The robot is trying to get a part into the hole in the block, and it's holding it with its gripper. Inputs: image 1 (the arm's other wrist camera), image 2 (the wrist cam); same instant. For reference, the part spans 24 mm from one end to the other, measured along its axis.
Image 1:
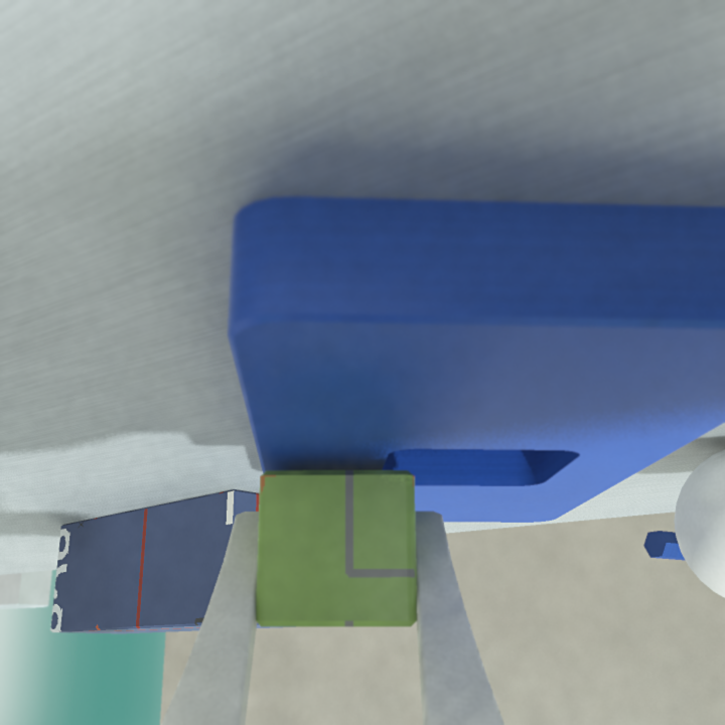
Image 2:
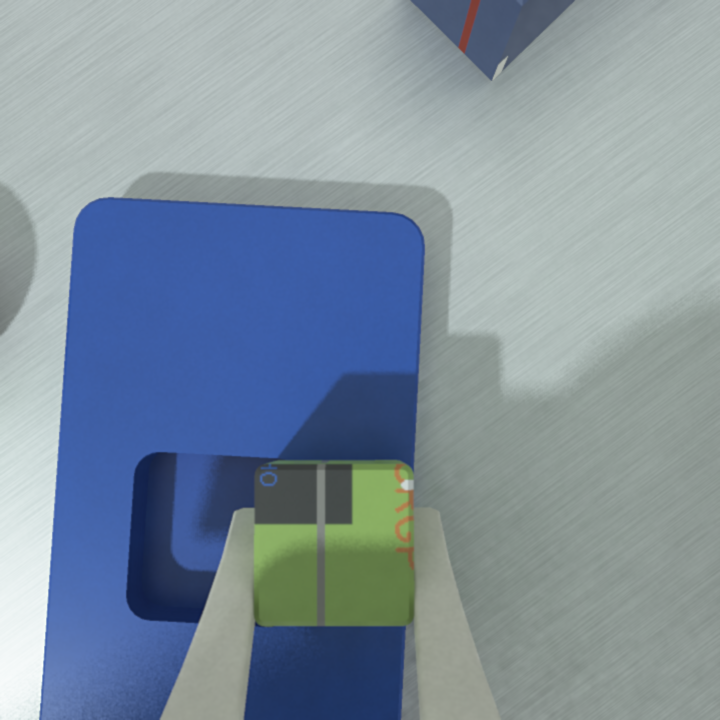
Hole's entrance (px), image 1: [472, 469]
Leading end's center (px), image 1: [339, 481]
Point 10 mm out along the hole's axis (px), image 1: [474, 529]
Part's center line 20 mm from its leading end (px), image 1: [338, 603]
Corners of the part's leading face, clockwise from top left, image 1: [265, 470], [409, 470], [403, 490], [278, 490]
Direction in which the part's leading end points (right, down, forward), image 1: [0.00, -0.96, 0.28]
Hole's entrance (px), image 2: [213, 539]
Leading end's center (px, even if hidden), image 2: [337, 529]
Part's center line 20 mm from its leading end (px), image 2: [334, 542]
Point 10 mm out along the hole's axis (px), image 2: [203, 548]
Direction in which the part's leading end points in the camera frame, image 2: [0.00, 0.09, 1.00]
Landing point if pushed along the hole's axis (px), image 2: [338, 527]
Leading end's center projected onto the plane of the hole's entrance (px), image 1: [339, 472]
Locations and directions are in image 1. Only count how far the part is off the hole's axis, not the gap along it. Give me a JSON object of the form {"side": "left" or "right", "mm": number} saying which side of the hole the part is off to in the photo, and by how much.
{"side": "left", "mm": 22.5}
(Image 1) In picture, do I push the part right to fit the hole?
Yes
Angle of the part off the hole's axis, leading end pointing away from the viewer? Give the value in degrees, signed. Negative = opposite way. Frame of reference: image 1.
-2.2
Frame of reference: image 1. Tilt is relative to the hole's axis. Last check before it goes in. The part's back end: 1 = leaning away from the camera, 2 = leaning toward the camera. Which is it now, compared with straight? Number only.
1
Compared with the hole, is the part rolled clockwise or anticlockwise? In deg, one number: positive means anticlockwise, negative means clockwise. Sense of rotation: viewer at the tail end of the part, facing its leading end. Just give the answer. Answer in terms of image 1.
3.3
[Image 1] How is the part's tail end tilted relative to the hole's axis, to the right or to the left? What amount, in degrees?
Left, 0.1 deg
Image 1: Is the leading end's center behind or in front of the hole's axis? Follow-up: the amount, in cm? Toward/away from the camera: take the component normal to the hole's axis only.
Behind, 0.09 cm
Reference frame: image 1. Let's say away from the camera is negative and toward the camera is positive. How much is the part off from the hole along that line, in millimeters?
-0.9 mm
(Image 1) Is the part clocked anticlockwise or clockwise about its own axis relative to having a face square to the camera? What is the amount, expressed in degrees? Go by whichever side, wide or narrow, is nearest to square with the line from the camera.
Anticlockwise, 1.6 deg
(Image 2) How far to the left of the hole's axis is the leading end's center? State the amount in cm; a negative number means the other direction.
-2.24
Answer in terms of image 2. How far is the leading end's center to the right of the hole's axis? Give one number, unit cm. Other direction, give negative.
2.24
